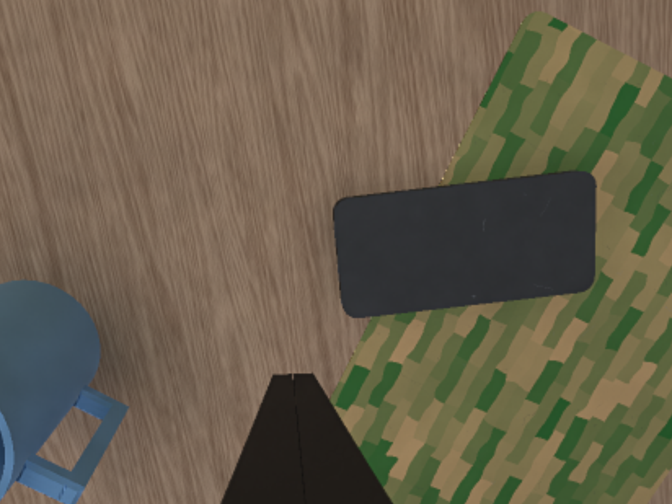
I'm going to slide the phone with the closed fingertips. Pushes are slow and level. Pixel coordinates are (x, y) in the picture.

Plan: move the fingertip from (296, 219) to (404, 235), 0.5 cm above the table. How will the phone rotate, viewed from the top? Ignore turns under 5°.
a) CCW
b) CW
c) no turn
c
